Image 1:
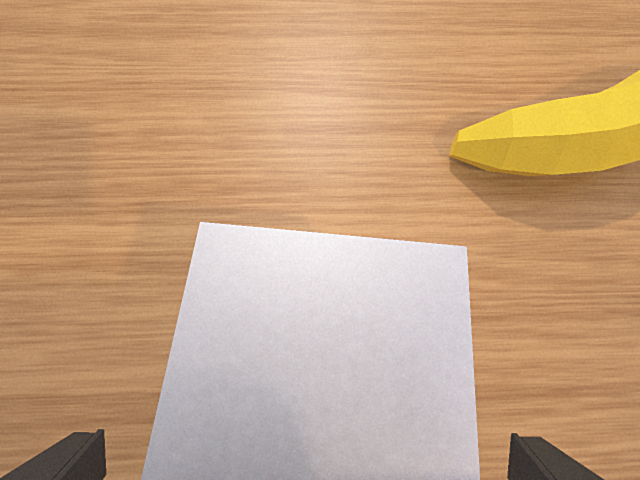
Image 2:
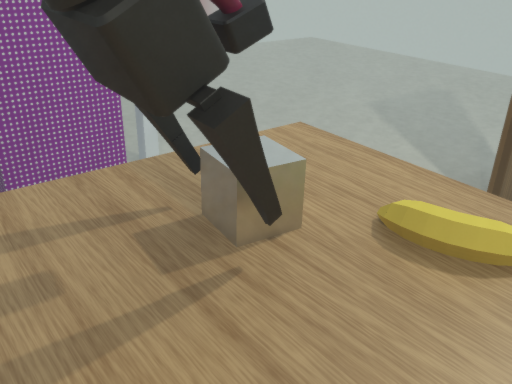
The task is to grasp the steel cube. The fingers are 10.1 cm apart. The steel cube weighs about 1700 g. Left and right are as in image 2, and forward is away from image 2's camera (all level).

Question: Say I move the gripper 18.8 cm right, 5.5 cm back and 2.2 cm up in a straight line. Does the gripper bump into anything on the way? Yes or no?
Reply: Yes
